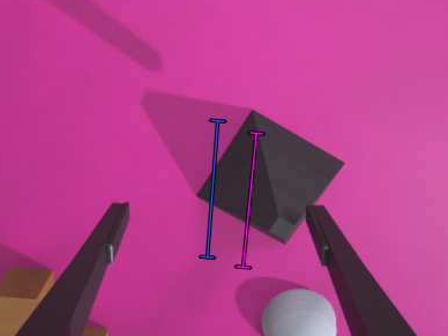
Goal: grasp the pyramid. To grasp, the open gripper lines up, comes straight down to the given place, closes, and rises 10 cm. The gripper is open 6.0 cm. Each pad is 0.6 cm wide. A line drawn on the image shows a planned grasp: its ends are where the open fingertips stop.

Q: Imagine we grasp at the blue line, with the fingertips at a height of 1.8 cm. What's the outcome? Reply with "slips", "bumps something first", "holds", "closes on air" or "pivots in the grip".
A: closes on air
